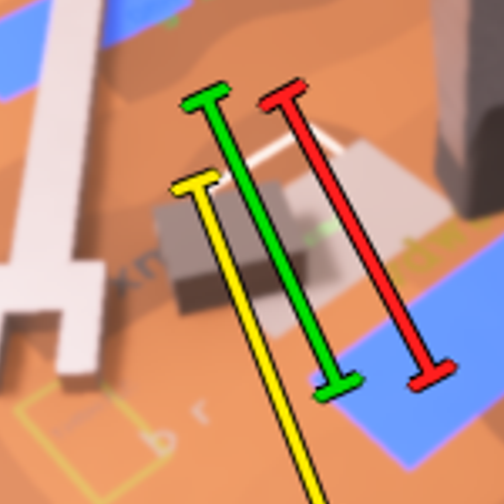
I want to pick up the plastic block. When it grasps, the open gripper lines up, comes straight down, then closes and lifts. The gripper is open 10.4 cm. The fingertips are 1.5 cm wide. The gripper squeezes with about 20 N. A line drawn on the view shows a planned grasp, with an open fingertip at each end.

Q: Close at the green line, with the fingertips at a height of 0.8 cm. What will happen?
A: It's held firmly, and lifts cleanly.
